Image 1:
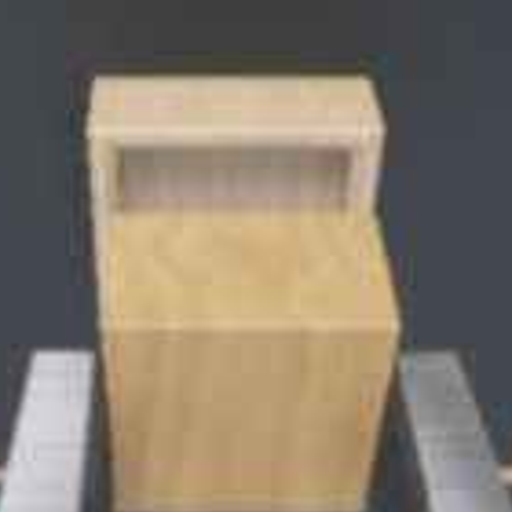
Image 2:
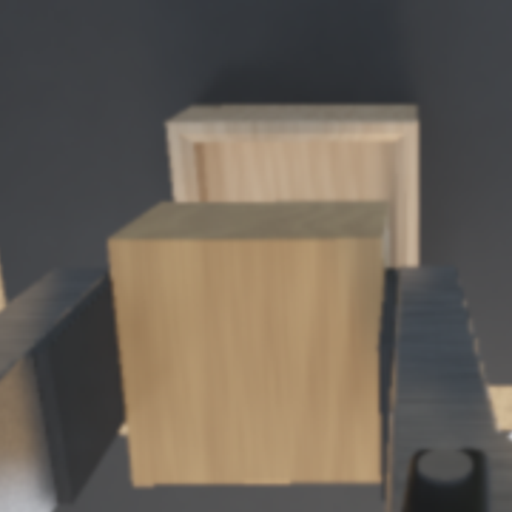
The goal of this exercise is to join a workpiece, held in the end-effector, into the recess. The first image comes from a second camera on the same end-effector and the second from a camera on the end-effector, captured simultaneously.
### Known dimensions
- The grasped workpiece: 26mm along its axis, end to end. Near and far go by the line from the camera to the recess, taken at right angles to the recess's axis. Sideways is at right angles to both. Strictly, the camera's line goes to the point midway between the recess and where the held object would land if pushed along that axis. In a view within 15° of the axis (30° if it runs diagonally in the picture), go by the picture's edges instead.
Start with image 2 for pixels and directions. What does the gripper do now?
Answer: Tilt the workpiece's rear end 3.2 deg further from the camera, pivoting on its leading end. Move the workpiece 1.8 mm to the left and 4.3 mm nearer to the camera. Then slide it straight in.
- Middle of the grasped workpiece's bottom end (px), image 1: [237, 314]
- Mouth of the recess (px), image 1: [231, 255]
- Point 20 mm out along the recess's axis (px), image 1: [235, 322]
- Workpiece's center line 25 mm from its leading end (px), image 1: [244, 426]
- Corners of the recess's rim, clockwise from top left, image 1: [115, 154], [354, 154], [331, 343], [124, 343]
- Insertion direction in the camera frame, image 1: [0.00, -0.67, 0.74]
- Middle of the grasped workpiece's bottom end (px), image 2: [281, 307]
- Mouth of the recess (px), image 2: [298, 240]
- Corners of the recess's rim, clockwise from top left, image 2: [190, 144], [395, 143], [398, 329], [208, 331]
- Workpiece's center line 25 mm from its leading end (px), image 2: [254, 364]
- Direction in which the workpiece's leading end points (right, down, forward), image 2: [-0.01, -0.25, 0.97]
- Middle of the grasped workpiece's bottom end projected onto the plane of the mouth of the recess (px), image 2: [299, 261]
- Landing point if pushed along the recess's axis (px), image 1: [232, 233]
